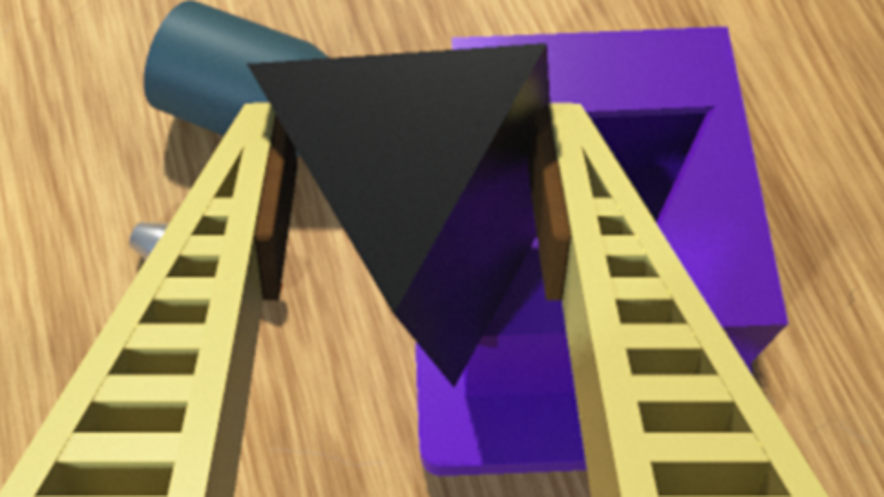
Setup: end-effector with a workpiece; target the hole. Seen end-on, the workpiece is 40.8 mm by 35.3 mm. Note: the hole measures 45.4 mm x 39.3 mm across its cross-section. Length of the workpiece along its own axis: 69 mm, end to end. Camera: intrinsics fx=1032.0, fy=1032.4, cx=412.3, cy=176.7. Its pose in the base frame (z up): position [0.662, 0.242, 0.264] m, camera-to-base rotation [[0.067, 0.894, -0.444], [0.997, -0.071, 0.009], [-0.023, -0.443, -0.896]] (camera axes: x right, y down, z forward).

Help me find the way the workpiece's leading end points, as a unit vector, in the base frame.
[-0.12, 0.13, -0.98]
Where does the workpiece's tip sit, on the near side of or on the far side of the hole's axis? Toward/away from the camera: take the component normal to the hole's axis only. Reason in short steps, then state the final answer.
Leading end at (452,264), hole at (608,170)
Gap along the axis ≈ 4.3 mm
Pushed straight in, it lands at (451,272)
Its miss has a component of 130.7 px to the near side
Scale that way ≈ 4.55 px/mm
Offset = 130.7 / 4.55 = 28.7 mm
Answer: near side
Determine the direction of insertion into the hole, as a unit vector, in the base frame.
[0.00, 0.00, -1.00]
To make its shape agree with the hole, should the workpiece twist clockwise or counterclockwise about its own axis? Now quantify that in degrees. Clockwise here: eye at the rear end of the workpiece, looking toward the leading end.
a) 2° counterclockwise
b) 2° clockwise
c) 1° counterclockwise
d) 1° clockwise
a
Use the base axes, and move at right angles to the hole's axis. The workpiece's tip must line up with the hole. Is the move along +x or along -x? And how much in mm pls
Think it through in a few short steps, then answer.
Move right ≈ 26.5 mm, along [0.29, 0.96, 0.00]
Move to the far side ≈ 28.7 mm, along [-0.96, 0.29, 0.00]
x: 26.5 × 0.29 + 28.7 × -0.96 = -19.9 mm
Answer: -x, 19.9 mm
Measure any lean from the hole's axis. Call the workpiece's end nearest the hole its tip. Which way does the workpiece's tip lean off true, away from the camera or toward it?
Away
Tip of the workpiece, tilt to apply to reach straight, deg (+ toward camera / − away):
9°
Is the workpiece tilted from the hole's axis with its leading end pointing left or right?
right
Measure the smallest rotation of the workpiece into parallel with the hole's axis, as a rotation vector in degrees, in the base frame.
[-8, -7, 0]
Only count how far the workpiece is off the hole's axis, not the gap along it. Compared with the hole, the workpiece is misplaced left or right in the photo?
Left
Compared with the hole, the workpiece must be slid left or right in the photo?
Right
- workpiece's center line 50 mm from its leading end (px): (414,181)
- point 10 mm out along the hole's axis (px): (615,147)
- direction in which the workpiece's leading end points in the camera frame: [0.15, 0.32, 0.93]
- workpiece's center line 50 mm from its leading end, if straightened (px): (455,141)
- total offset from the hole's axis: 39.1 mm
